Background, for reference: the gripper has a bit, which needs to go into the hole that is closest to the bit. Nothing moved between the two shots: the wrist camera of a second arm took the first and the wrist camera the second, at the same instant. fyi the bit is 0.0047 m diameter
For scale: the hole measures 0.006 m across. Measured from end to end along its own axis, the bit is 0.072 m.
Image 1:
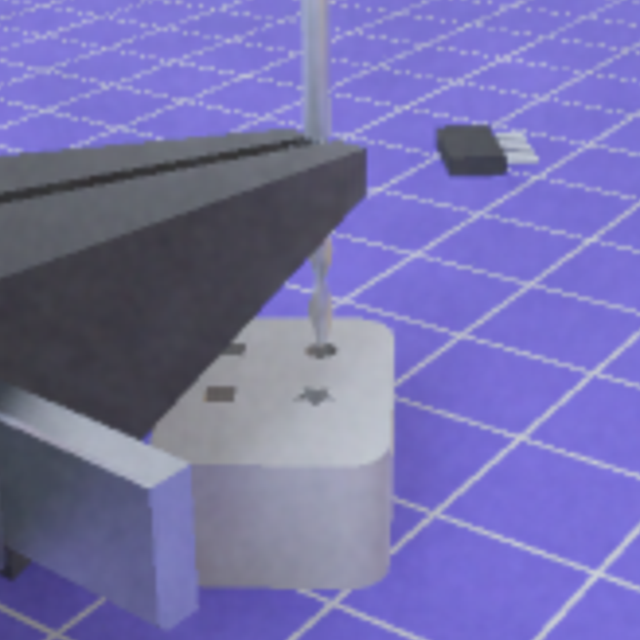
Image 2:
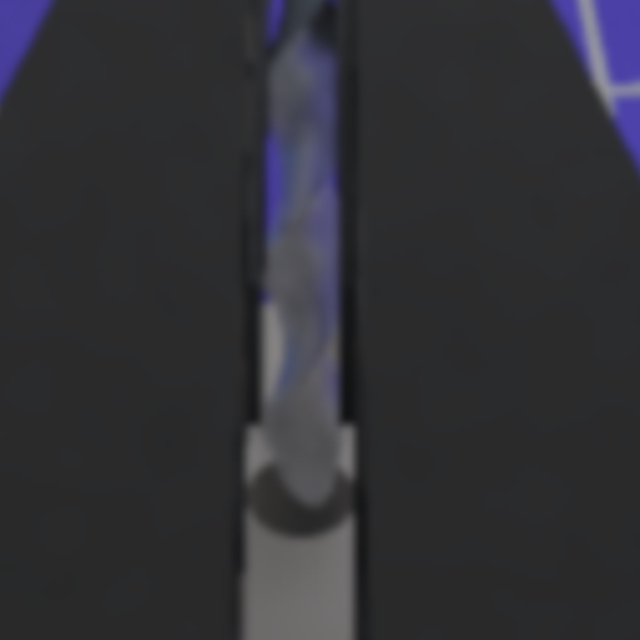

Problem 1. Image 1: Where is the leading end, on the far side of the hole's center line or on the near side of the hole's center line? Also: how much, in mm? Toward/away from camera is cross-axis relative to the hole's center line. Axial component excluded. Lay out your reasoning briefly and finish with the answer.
Image 1: leading end at [321, 342], hole at [321, 350]
Image 2: leading end at [301, 476], hole at [301, 496]
Let g be the gap along the axis, d the offset away from image 1's camera, and s the offset to the right in image 1
s ≈ 0.0 mm
In image 1 it looks 1.4 mm out along the axis: 0.89 g + 0.46 d = 1.4
In image 2 it looks 0.0 mm across the axis (right is positive): -0.63 d + 0.78 s = 0.0
Solving: g = 1.6 mm, d = 0.0 mm
Final answer: 0.0 mm
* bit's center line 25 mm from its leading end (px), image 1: [318, 215]
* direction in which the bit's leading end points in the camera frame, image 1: [0.02, 0.92, 0.38]
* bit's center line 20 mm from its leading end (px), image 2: [302, 206]
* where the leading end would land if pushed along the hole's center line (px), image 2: [300, 495]
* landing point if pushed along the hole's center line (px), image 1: [321, 350]
